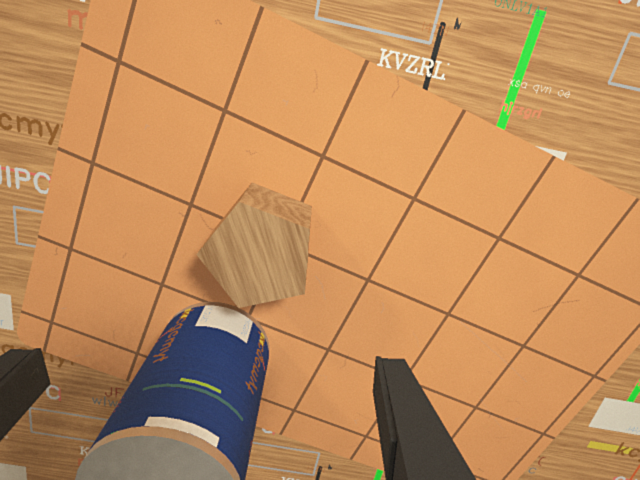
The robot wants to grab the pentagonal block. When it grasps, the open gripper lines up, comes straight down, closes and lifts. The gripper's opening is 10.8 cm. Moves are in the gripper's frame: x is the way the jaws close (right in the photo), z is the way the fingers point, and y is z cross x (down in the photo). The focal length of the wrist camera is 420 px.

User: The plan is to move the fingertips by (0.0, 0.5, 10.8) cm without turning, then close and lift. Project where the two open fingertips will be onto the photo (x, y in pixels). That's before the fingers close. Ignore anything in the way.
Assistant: (163, 250) and (352, 255)

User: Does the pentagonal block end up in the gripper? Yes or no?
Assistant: Yes
